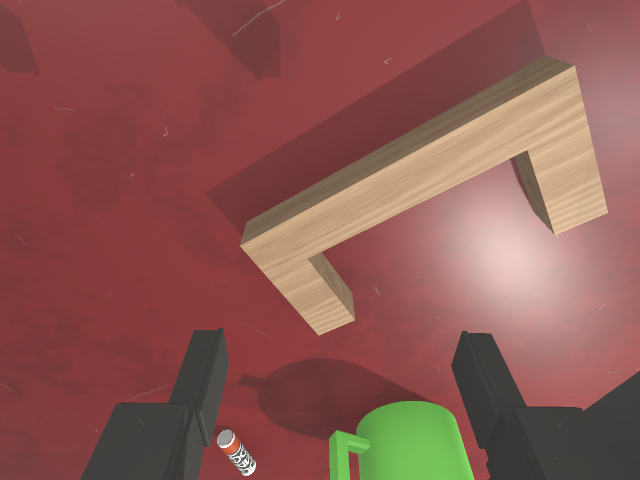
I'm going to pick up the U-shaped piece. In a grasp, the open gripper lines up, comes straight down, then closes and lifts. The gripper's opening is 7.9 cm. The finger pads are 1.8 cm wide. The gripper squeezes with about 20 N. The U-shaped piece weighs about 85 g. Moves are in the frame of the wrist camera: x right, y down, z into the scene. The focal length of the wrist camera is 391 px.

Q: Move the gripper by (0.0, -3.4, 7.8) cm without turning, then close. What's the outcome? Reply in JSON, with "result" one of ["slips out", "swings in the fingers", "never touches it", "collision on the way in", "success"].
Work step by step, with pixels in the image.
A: Open fingertips: (260, 245) and (405, 247)
Their height above the table: 0.7 cm
Way in: a finger hits the U-shaped piece at (256, 263).
Answer: {"result": "collision on the way in"}

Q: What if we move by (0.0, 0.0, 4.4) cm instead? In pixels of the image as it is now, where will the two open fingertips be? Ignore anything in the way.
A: (249, 319) and (421, 321)

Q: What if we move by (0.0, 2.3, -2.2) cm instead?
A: (208, 445) and (482, 448)
